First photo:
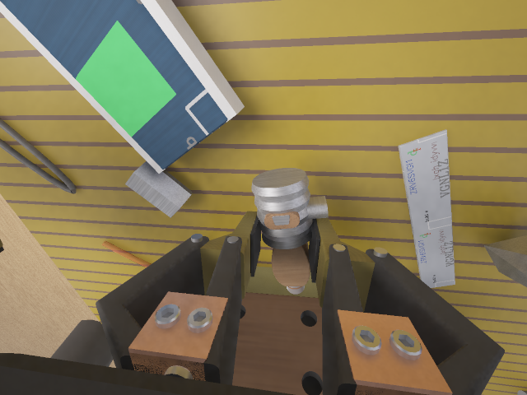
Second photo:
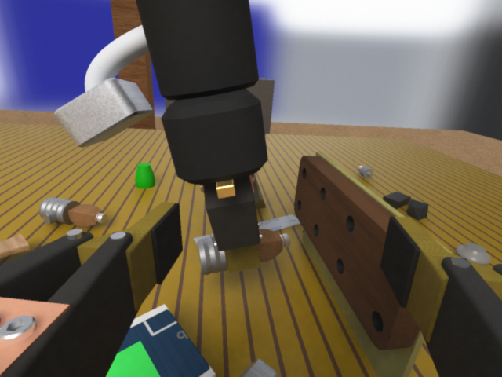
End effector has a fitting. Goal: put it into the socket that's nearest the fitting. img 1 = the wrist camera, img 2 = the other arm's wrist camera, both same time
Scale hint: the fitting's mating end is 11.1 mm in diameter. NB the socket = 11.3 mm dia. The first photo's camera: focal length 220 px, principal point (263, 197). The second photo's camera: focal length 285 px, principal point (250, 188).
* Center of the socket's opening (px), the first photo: (308, 318)
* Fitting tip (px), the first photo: (295, 287)
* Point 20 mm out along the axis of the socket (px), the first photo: (310, 300)
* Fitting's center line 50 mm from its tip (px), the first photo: (285, 220)
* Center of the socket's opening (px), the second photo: (316, 230)
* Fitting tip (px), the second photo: (287, 239)
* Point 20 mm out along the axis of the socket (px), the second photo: (294, 230)
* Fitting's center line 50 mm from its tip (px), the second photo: (230, 251)
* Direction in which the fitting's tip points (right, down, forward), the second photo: [0.96, -0.14, 0.24]
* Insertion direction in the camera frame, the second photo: [0.99, 0.00, 0.16]
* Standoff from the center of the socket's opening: 28.9 mm
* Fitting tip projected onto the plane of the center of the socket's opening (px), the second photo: (319, 238)
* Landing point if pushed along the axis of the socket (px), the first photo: (294, 313)
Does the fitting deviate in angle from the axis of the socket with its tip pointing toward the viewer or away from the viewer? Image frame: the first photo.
Toward
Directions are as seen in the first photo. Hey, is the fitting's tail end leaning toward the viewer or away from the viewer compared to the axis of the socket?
Away
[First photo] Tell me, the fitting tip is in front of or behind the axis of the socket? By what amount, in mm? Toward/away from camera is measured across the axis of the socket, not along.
Behind, 1.7 mm
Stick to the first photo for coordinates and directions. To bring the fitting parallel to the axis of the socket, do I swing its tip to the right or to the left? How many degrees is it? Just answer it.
Left, 8 degrees
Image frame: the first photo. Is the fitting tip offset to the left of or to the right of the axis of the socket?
Left
